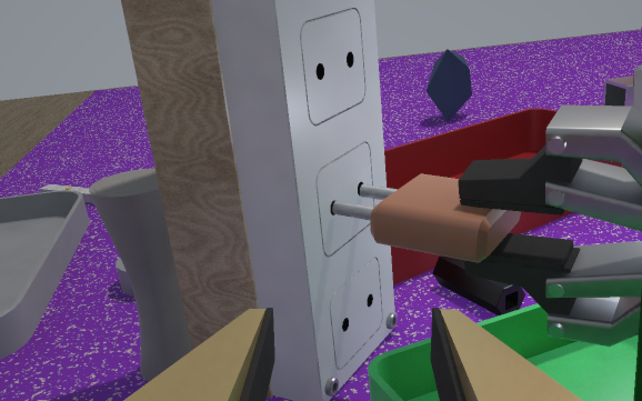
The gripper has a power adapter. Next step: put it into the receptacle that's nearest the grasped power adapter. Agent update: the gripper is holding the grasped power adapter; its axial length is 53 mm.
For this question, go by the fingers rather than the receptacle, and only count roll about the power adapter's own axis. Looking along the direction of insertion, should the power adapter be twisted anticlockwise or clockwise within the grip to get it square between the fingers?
anticlockwise
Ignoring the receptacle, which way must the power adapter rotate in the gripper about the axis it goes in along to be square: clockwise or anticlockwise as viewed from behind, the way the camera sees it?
anticlockwise
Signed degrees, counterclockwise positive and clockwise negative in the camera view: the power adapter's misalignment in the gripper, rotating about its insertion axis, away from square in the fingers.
-10°
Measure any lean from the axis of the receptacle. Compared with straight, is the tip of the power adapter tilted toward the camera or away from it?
The tip is tilted 2° toward the camera.
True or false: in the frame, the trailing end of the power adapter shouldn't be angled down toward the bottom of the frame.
True
